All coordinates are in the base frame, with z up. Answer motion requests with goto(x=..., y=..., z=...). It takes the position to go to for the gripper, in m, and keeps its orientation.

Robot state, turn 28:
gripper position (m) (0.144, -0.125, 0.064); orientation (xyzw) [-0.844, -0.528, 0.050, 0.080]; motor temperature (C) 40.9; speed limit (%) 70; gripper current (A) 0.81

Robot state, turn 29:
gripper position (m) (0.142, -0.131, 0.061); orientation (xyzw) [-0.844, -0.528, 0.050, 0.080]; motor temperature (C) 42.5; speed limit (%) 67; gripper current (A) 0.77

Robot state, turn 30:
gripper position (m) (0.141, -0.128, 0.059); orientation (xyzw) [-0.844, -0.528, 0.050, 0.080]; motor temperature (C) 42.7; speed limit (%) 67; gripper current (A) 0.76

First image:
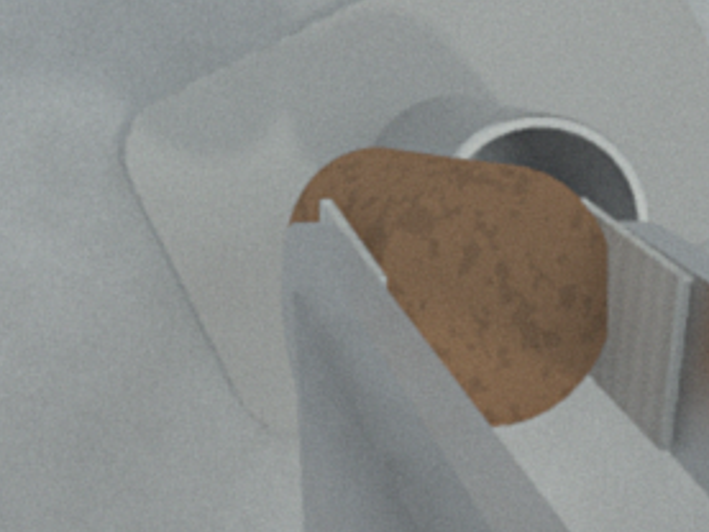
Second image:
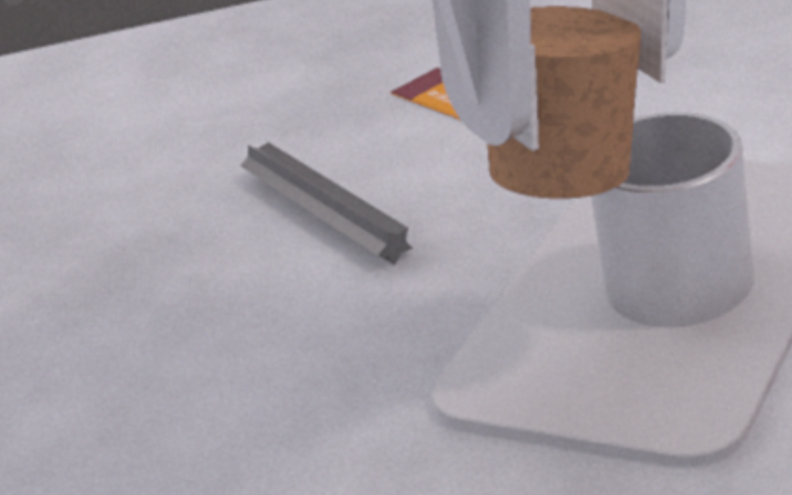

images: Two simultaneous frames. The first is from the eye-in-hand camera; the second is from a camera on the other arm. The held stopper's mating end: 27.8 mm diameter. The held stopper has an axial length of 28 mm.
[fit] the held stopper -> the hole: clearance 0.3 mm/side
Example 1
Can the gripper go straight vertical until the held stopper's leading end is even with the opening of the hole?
goto(x=0.141, y=-0.128, z=0.051)
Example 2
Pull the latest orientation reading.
[-0.844, -0.528, 0.050, 0.080]
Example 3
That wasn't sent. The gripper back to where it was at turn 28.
goto(x=0.144, y=-0.125, z=0.064)
